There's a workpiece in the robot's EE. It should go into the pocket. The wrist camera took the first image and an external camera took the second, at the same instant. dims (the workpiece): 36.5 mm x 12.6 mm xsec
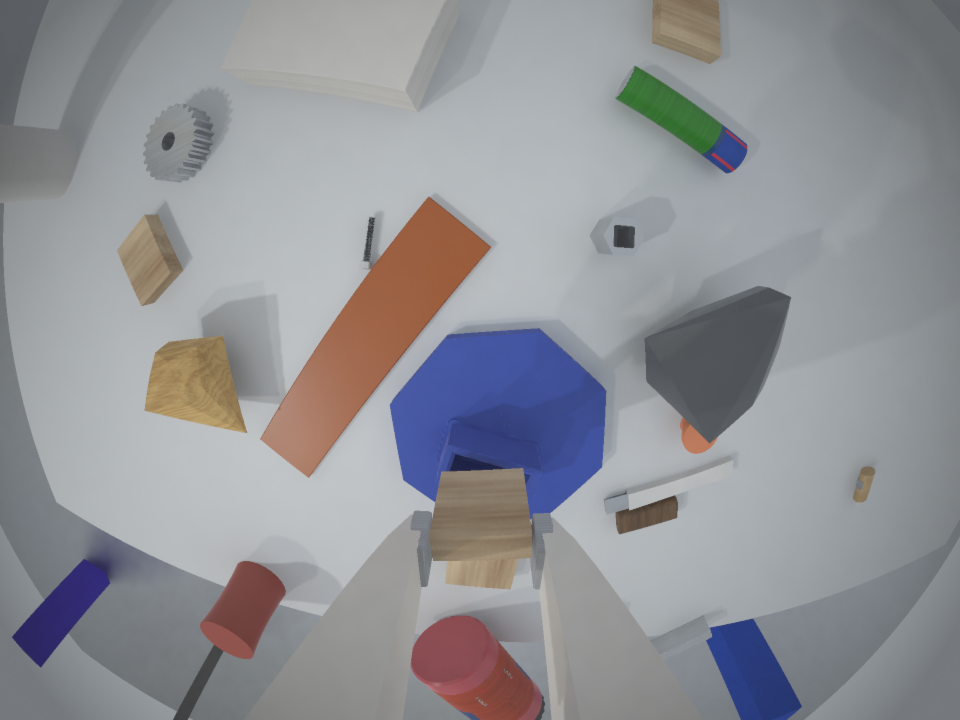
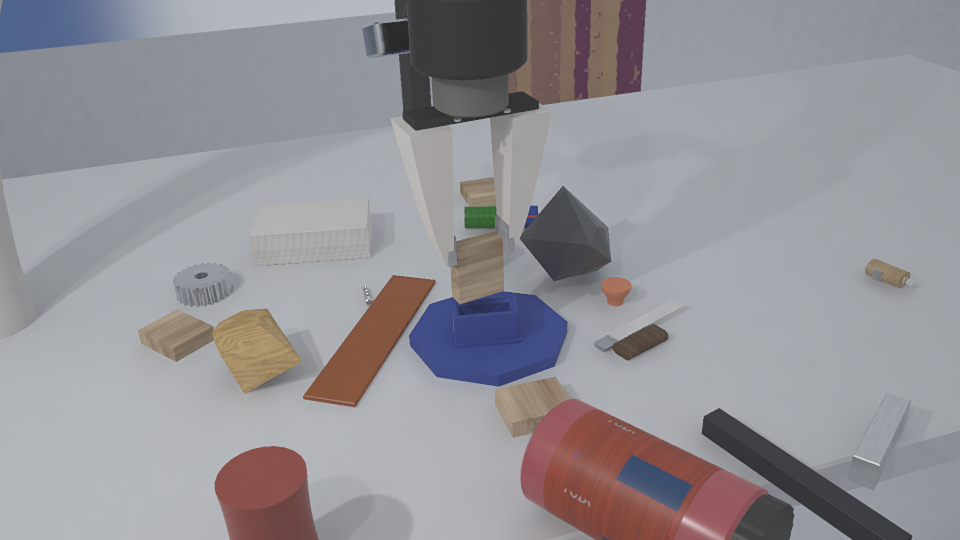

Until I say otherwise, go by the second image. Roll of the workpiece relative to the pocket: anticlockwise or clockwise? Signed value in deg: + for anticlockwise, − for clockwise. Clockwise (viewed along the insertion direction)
21.9
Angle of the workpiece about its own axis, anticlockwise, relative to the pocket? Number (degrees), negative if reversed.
21.9
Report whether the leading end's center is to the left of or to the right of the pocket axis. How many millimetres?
Left, 4 mm
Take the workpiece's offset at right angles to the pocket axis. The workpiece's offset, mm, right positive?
-4 mm
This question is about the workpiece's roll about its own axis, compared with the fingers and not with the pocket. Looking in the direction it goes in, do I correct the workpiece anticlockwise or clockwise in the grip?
clockwise
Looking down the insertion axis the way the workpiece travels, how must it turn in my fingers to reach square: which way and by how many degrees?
Clockwise, 4.6 degrees
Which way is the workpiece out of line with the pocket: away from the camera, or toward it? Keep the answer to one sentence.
It is out of line away from the camera.
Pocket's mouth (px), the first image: (488, 478)
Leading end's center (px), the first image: (482, 481)
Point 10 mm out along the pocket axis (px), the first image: (489, 490)
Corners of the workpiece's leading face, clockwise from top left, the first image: (441, 471), (523, 467), (523, 490), (444, 494)
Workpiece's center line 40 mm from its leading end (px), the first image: (481, 541)
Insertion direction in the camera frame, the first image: [0.02, -0.29, 0.96]
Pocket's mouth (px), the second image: (484, 306)
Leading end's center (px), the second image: (478, 293)
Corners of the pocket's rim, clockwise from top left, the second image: (458, 303), (508, 299), (511, 309), (459, 313)
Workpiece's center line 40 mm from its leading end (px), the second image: (476, 245)
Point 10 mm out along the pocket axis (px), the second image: (484, 294)
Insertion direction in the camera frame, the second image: [0.03, 0.87, 0.49]
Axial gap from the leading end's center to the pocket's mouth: 9 mm
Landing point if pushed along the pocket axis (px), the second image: (478, 304)
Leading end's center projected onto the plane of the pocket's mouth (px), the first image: (483, 470)
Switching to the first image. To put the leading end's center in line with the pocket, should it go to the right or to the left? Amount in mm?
Right, 3 mm
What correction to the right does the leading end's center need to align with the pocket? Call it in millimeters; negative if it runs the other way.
3
